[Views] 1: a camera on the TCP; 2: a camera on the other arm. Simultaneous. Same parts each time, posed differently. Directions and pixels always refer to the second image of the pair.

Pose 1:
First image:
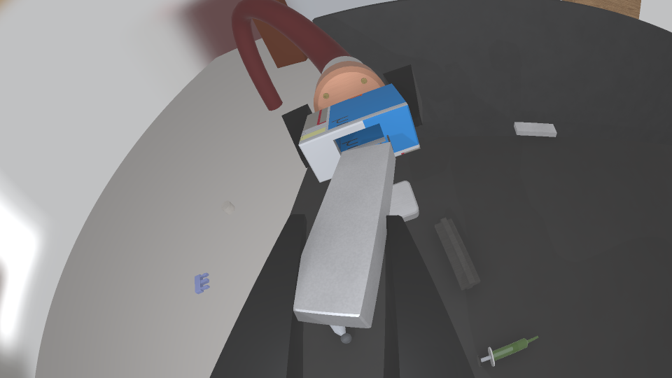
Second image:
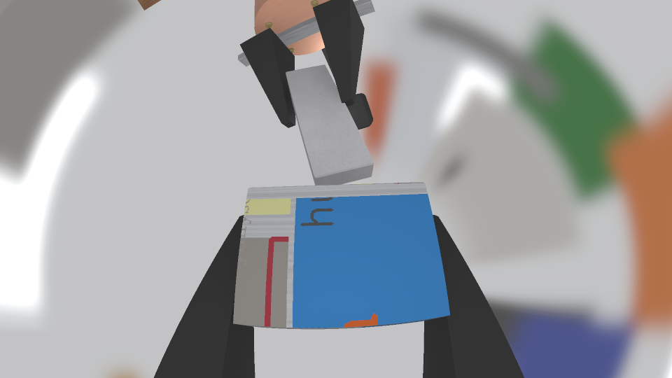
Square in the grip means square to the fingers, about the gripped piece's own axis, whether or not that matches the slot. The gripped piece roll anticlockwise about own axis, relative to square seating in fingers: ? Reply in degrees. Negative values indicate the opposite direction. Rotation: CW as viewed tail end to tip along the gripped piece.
22
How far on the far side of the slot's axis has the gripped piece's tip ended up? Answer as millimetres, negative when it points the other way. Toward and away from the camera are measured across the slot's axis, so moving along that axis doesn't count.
-3.1
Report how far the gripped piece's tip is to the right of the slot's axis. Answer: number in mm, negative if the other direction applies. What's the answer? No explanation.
3.2

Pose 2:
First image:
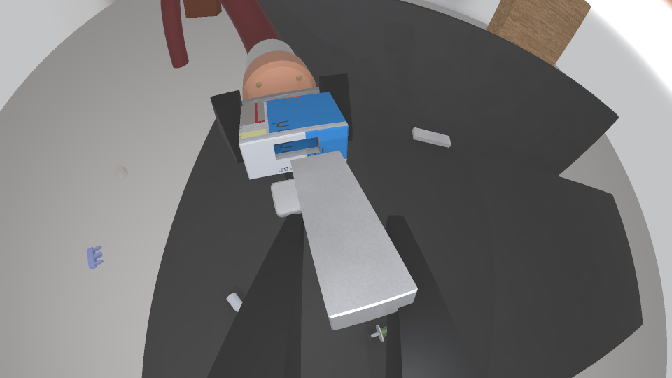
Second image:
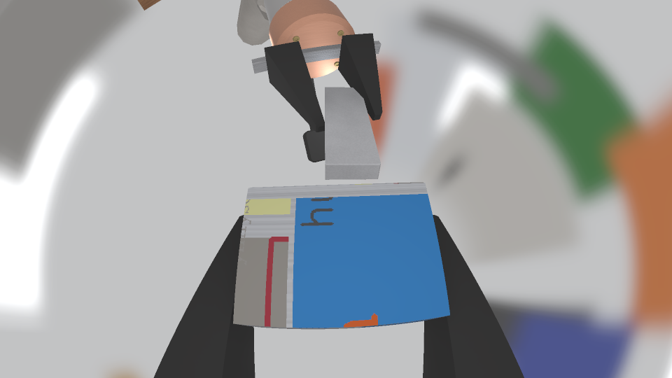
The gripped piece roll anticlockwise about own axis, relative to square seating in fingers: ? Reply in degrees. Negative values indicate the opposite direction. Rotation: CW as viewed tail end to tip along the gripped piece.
4
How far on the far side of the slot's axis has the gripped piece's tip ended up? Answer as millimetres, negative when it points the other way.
4.6
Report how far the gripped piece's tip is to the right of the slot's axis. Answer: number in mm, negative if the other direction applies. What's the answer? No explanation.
7.0

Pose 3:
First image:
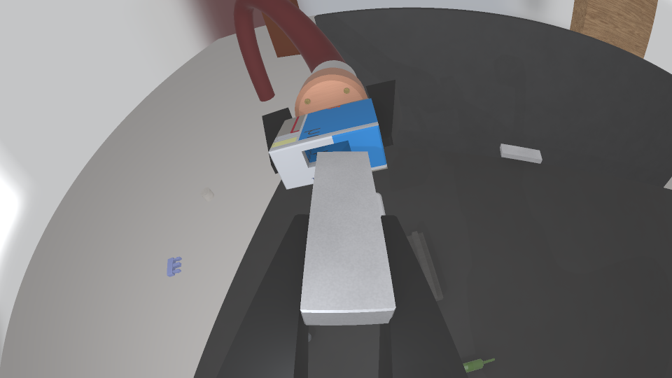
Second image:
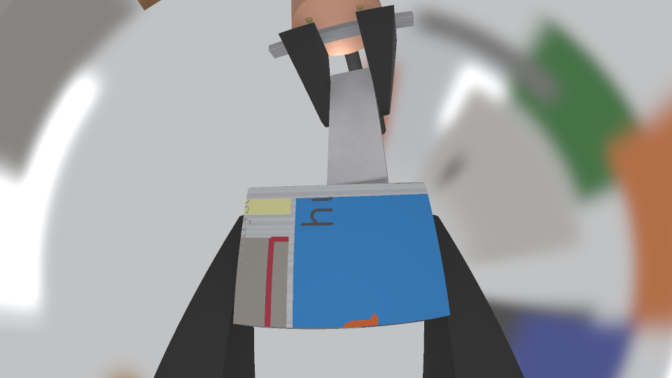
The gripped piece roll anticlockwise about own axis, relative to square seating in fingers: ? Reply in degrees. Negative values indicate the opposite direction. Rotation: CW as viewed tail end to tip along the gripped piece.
0
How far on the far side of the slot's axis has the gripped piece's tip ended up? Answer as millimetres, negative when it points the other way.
0.8
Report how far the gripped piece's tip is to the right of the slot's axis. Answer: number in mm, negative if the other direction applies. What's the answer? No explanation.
9.1

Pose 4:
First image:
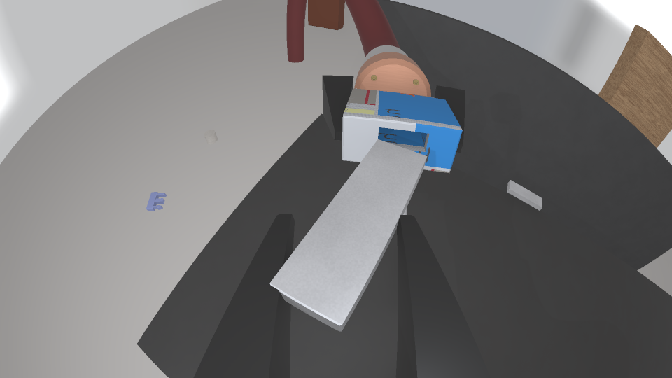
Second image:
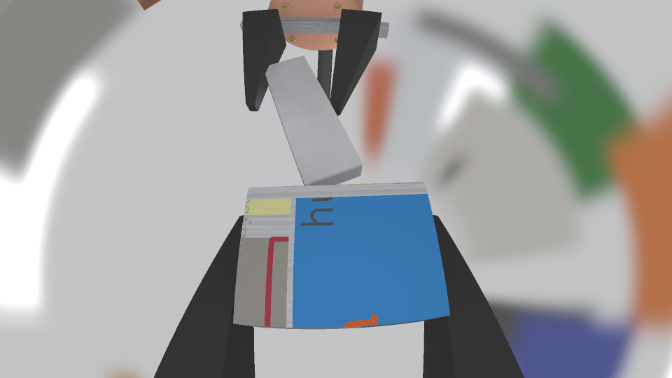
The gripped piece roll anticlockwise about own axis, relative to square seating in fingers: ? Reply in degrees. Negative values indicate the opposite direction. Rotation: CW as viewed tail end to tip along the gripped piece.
-1
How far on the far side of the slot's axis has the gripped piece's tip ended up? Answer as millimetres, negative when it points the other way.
-2.3
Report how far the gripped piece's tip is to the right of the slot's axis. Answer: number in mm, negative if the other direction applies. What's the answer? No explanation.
-1.3

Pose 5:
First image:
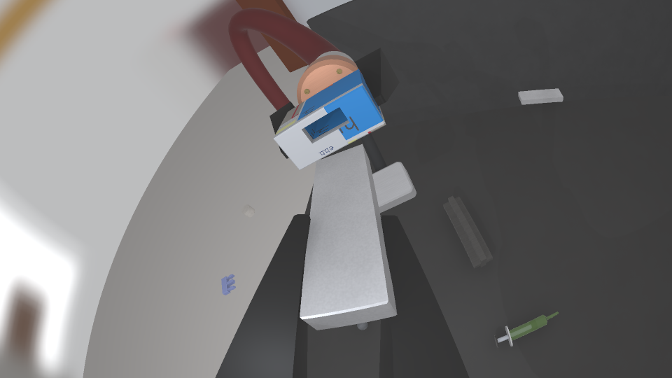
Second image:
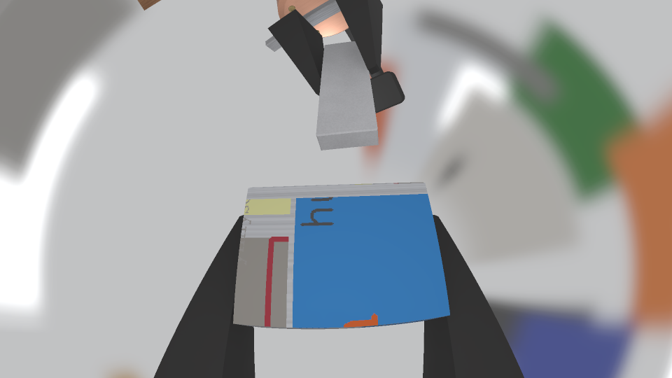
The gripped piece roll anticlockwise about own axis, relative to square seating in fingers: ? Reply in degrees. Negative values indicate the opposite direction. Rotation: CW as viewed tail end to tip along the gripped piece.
23
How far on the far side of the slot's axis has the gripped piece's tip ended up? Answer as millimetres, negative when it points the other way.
-12.6
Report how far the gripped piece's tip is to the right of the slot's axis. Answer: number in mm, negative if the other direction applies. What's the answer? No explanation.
5.5

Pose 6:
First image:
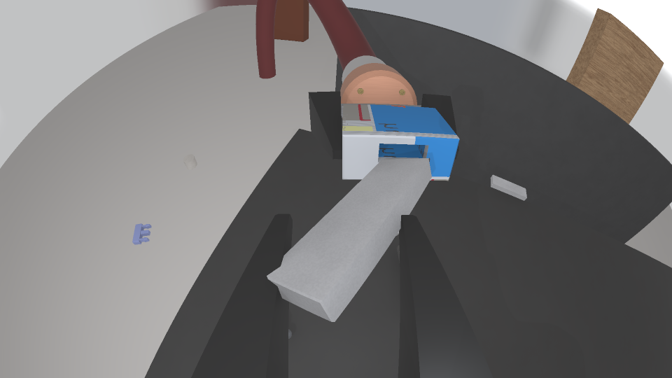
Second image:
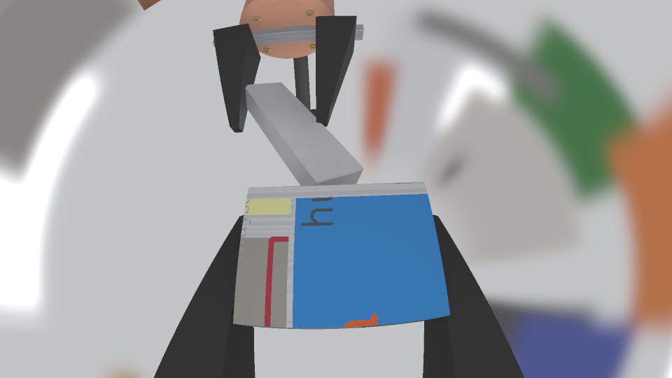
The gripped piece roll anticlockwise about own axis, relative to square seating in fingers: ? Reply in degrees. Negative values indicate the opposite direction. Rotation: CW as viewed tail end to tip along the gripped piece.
21
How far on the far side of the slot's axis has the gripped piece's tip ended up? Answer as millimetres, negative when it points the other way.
-2.1
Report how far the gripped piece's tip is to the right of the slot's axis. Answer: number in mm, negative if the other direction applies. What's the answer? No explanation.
0.3
